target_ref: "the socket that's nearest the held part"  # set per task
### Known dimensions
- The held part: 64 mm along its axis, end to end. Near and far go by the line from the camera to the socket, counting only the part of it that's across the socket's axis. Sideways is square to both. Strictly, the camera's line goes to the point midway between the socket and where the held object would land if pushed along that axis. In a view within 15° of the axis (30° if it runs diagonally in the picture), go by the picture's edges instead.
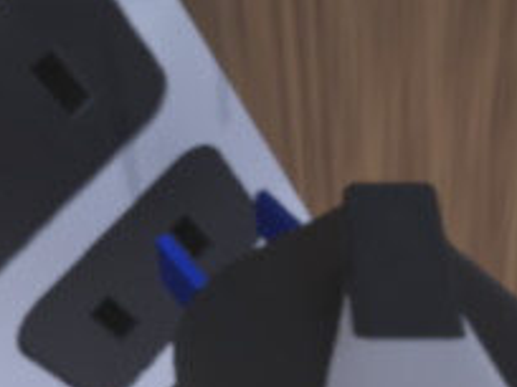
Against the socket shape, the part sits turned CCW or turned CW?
CW
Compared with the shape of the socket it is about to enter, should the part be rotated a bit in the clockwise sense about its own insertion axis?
No
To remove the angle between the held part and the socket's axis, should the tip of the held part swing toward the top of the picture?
no
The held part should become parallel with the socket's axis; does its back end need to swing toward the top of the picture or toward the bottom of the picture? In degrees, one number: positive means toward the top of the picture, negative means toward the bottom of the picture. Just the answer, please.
6
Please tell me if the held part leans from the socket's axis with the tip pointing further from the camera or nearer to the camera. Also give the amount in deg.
further, 4 deg
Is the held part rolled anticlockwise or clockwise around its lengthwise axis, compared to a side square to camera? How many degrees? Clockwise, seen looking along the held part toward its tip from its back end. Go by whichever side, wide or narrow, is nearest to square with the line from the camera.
clockwise, 27 deg
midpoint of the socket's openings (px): (154, 277)
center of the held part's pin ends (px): (212, 231)
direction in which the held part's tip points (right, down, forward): [-0.59, -0.43, 0.69]
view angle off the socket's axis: 53 deg
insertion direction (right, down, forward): [-0.69, -0.39, 0.61]
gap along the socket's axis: 5.2 mm
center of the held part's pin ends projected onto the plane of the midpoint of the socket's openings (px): (184, 209)
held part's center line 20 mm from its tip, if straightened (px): (338, 335)
